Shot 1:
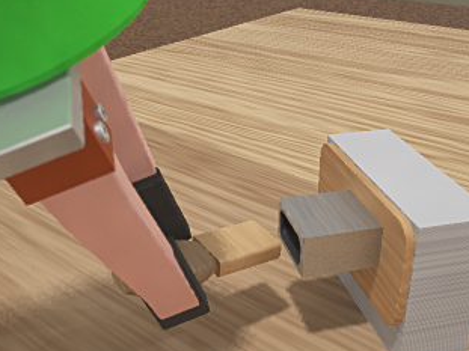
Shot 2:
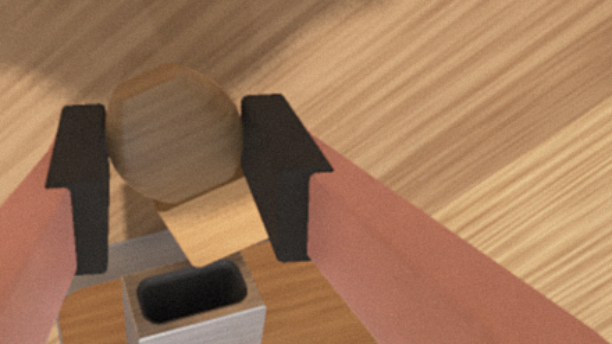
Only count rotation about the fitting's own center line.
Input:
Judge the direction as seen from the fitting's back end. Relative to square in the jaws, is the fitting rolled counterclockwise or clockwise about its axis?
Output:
Counterclockwise
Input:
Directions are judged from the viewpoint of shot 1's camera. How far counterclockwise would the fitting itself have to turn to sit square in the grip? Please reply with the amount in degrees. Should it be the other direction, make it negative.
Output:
-12
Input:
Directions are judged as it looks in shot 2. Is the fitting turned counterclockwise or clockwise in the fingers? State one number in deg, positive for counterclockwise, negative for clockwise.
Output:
12
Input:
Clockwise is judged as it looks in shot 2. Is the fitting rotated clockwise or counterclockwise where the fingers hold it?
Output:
Counterclockwise
